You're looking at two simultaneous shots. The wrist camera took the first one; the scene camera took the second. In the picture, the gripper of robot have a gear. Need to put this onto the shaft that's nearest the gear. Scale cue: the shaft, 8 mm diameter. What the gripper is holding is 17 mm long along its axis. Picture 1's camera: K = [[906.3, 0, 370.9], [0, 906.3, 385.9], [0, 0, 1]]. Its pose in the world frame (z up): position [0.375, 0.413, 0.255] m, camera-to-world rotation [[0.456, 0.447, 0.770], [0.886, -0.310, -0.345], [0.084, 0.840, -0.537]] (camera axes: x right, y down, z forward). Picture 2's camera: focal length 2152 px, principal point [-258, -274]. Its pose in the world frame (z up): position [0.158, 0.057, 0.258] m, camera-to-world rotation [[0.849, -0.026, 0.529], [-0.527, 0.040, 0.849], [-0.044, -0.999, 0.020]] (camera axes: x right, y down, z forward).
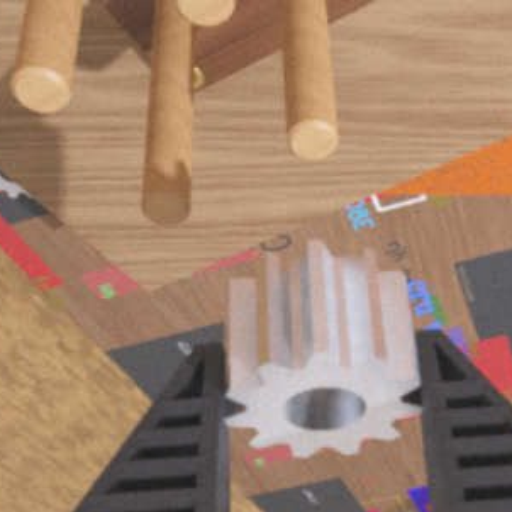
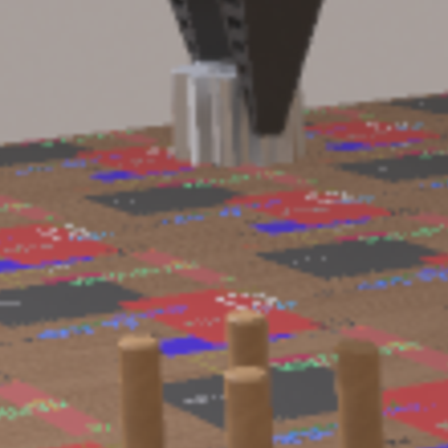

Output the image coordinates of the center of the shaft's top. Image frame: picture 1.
[312, 143]
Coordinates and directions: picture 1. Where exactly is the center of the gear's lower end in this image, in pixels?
[317, 302]
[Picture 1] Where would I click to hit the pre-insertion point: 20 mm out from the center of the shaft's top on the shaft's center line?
[319, 241]
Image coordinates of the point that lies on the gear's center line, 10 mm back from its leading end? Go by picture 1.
[321, 363]
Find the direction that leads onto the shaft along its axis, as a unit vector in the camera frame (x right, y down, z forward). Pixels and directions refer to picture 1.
[-0.08, -0.84, 0.54]
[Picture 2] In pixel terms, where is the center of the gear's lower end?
[238, 155]
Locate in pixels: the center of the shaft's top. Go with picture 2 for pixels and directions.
[246, 314]
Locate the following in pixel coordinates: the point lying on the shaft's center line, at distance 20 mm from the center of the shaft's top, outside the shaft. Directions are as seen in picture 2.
[241, 212]
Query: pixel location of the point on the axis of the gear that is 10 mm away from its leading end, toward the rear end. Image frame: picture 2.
[236, 104]
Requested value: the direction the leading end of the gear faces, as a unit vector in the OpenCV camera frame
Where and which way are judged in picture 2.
[0.04, 1.00, -0.02]
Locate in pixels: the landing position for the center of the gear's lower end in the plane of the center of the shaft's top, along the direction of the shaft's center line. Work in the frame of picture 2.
[246, 315]
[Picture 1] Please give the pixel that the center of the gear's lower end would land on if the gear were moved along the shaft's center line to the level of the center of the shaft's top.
[306, 142]
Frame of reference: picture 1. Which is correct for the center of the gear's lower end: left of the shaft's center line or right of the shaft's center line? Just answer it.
Left
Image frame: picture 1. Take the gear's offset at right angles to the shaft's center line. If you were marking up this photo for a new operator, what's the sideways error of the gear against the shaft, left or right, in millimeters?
Left, 0.9 mm
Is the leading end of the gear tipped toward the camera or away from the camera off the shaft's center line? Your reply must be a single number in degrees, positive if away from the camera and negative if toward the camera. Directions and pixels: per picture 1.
0.0
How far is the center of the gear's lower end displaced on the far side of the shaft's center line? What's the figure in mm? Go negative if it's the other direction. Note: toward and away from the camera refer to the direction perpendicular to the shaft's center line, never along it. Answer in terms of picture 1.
-0.3
